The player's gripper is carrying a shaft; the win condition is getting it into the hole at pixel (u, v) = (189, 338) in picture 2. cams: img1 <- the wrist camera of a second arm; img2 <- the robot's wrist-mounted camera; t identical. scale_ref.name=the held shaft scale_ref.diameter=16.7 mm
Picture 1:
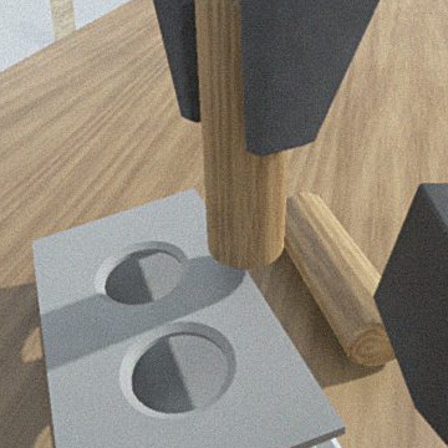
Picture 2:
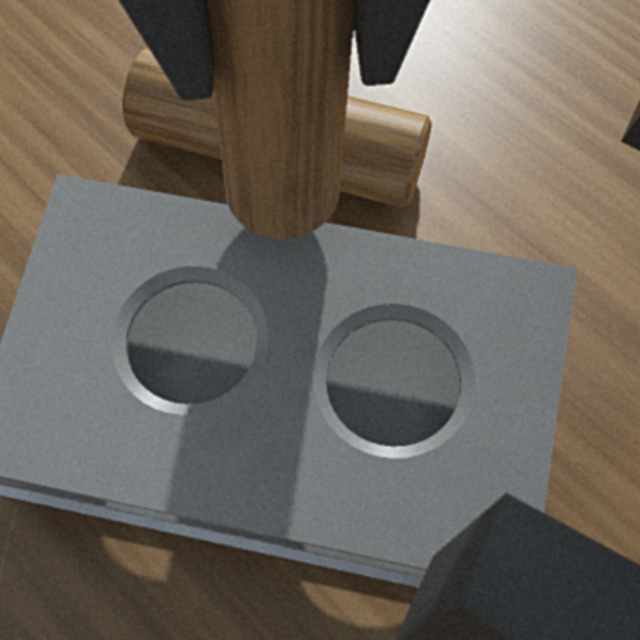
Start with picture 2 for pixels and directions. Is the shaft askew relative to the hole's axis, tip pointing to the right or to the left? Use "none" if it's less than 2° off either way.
left
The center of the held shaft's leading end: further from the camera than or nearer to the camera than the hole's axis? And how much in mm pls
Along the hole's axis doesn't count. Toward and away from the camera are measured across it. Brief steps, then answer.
Picture 2: tip at [282, 193], hole at [189, 338]
Picture 1: tip at [245, 247], hole at [141, 271]
Let g be the gap along the axis, d the offset away from picture 2's camera, and s the offset to the right in picture 2
s ≈ 18.2 mm
In picture 2 it looks 14.0 mm out along the axis: 0.36 g + 0.92 d - 0.18 s = 14.0
In picture 1 it looks -1.7 mm out along the axis: 0.76 g + 0.3 d - 0.57 s = -1.7
Solving: g = 4.7 mm, d = 16.9 mm
So: 16.9 mm further
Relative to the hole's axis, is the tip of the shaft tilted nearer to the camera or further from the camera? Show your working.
If it were straight, the shaft would be seen about 28° from end-on
It's seen about 34° from end-on
Its tail end leans 34 - 28 = 6° further from the camera, so its tip points nearer to the camera
So: nearer
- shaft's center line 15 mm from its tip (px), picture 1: [245, 190]
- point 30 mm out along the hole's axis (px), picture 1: [108, 164]
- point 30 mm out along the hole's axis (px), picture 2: [151, 252]
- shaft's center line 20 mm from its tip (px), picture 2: [281, 103]
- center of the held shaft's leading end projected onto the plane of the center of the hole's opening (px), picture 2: [283, 207]
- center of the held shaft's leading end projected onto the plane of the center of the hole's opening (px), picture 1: [247, 262]
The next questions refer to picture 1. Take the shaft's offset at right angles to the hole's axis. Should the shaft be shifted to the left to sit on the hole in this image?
Yes
